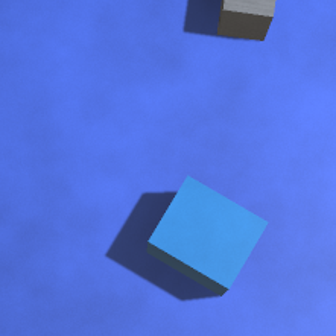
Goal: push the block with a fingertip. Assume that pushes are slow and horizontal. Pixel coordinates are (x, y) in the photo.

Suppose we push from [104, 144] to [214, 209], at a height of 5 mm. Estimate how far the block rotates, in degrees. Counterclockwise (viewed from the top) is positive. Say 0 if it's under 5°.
-32
